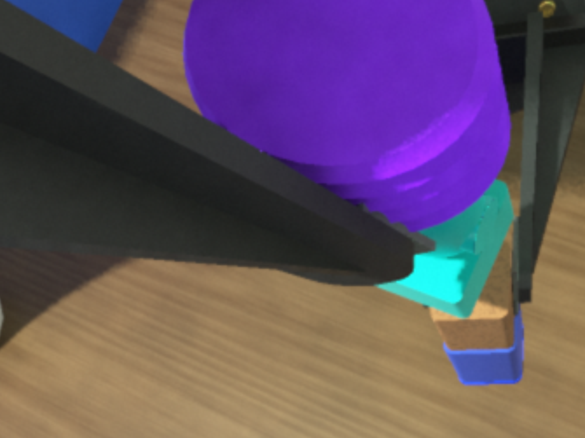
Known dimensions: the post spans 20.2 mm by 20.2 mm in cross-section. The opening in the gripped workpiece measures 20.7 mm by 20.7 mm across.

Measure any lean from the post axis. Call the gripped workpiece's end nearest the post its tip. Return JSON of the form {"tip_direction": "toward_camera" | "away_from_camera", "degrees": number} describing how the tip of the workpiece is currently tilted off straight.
{"tip_direction": "away_from_camera", "degrees": 3}
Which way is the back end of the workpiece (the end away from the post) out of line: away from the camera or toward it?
Toward it
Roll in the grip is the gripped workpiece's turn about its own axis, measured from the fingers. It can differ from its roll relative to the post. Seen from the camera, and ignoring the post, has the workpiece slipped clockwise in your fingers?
Yes
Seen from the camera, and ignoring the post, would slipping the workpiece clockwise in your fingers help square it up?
No
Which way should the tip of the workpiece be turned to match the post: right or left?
Left
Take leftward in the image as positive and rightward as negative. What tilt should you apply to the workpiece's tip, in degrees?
4°
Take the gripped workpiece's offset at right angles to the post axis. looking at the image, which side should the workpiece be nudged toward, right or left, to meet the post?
right
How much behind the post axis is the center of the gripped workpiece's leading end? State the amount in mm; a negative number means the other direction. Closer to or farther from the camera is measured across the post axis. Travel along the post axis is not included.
-2
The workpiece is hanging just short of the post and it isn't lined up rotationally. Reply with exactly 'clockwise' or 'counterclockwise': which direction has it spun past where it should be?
clockwise
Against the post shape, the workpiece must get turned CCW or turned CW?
CCW
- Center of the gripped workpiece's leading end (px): [440, 248]
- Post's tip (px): [469, 281]
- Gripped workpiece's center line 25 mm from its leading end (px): [415, 204]
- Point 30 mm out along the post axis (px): [455, 232]
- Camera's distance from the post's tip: 20.3 cm
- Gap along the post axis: 29 mm
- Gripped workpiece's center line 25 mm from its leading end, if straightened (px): [421, 195]
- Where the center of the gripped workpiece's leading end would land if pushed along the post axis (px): [456, 292]
